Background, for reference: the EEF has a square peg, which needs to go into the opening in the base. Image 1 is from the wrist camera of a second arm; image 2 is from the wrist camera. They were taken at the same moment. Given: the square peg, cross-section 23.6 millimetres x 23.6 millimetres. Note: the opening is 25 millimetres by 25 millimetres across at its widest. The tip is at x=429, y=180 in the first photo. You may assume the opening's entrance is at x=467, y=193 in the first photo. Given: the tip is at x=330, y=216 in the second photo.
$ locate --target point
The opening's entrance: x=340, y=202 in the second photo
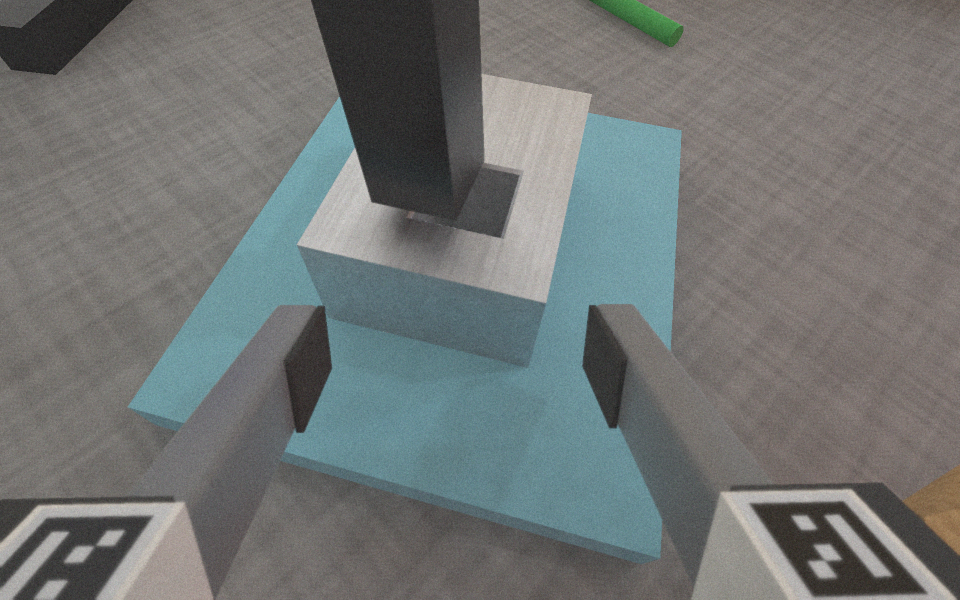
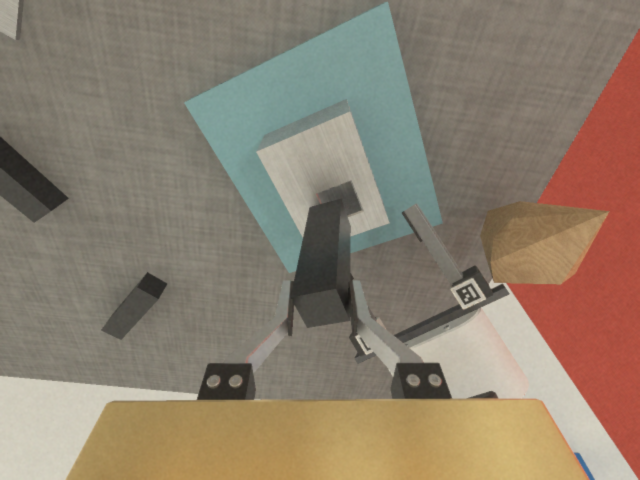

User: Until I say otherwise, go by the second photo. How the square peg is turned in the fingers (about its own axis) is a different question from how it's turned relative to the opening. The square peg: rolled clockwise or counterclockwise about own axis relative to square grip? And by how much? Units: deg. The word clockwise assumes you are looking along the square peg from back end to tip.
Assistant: counterclockwise, 20 deg

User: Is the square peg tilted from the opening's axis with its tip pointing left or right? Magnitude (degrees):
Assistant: right, 4 deg

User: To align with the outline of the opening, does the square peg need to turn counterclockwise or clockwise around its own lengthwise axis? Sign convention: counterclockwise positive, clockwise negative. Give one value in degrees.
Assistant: 4

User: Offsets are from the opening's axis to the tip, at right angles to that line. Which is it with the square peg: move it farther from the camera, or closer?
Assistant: Move it closer to the camera, 7.3 mm.

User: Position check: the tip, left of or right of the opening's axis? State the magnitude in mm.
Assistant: left, 7.6 mm

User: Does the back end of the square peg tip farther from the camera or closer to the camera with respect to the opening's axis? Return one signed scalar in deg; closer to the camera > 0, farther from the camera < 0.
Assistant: -1
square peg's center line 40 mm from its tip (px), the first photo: x=406, y=31
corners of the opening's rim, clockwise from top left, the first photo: x=438, y=155, x=520, y=172, x=500, y=235, x=411, y=215
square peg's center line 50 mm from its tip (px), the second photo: x=325, y=260
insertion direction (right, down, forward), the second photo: [0.01, -0.57, 0.82]
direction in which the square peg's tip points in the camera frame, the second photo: [0.08, -0.59, 0.81]
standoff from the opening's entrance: 6.3 mm
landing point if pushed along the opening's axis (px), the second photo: x=330, y=212
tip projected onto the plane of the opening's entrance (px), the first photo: x=430, y=197
